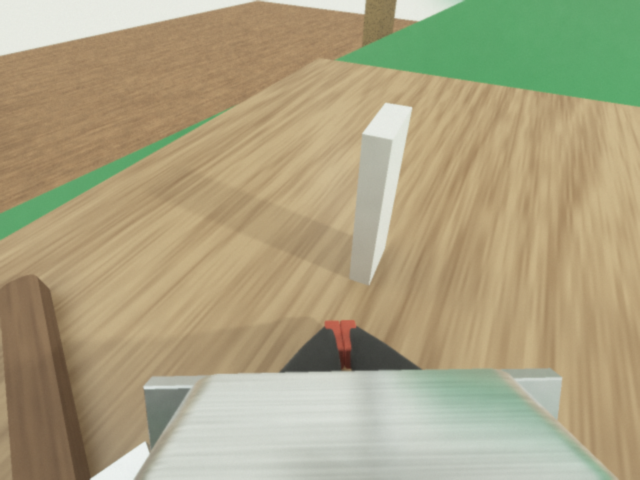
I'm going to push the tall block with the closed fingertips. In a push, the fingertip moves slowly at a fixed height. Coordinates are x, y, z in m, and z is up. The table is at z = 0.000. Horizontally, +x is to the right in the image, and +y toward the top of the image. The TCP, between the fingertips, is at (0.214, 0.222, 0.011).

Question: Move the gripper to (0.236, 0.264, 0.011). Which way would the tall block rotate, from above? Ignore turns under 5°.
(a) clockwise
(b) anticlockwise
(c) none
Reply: b
